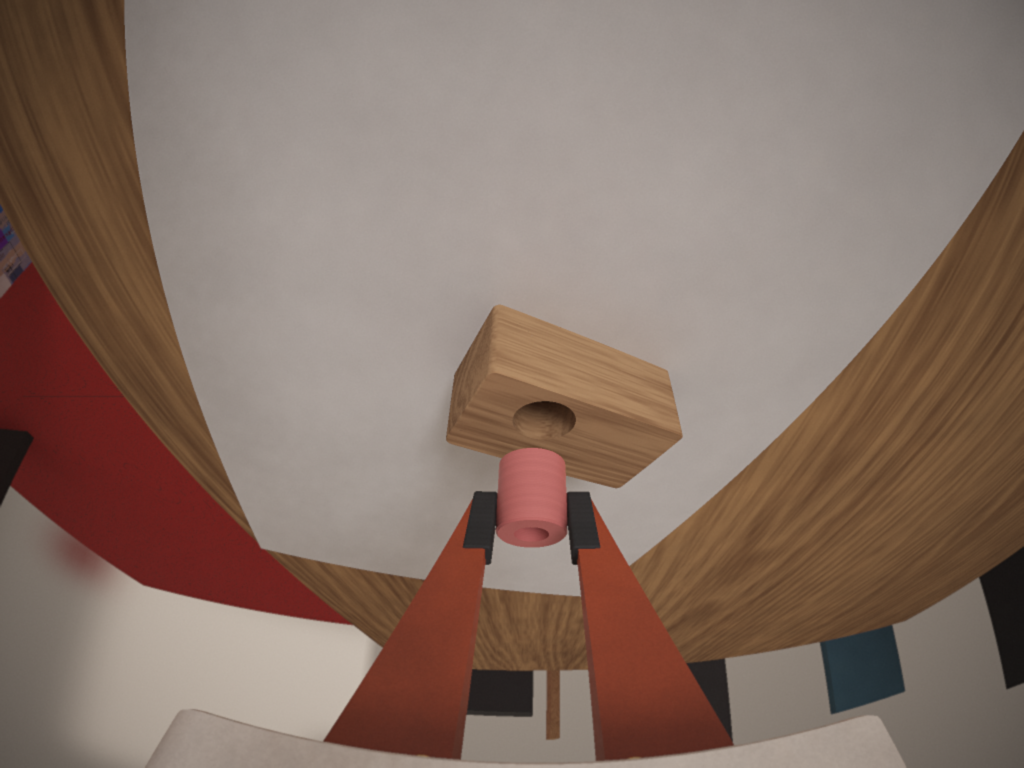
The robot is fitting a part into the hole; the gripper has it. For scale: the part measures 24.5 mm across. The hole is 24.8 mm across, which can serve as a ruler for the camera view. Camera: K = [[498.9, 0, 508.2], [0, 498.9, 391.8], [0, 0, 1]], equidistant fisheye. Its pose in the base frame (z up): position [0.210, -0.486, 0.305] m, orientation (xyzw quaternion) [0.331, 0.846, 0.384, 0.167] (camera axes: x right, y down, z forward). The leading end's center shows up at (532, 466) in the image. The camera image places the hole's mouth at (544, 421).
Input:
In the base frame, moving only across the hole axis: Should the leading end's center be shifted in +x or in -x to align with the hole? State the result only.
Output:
-x
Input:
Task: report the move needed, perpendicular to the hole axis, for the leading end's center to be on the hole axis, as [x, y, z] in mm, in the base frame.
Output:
[-4.8, 1.7, 0.0]
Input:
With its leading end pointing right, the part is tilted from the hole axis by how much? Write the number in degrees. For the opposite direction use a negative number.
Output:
0
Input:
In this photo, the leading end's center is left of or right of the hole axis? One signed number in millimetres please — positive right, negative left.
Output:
-5
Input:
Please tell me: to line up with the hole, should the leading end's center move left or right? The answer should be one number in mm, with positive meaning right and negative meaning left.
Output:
5
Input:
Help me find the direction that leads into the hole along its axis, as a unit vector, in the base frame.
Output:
[0.00, 0.00, -1.00]
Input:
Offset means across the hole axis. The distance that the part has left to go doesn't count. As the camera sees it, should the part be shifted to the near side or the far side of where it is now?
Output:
the near side
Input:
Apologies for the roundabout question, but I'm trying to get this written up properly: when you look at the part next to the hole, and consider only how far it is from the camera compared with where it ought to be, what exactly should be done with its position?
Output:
Move it closer to the camera
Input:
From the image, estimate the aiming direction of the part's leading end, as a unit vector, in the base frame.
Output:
[0.00, 0.01, -1.00]
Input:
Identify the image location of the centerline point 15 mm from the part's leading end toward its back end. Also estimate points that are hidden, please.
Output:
(531, 502)
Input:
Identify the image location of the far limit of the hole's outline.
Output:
(544, 439)
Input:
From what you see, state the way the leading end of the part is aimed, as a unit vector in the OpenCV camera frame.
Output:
[0.03, -0.76, 0.65]
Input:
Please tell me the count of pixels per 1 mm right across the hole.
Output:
2.6
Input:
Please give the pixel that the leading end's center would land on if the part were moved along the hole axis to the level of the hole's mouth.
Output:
(532, 424)
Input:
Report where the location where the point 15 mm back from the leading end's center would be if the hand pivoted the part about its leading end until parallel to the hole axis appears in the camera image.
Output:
(532, 502)
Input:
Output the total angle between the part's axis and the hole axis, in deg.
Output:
0
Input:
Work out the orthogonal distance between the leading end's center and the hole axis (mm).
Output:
5
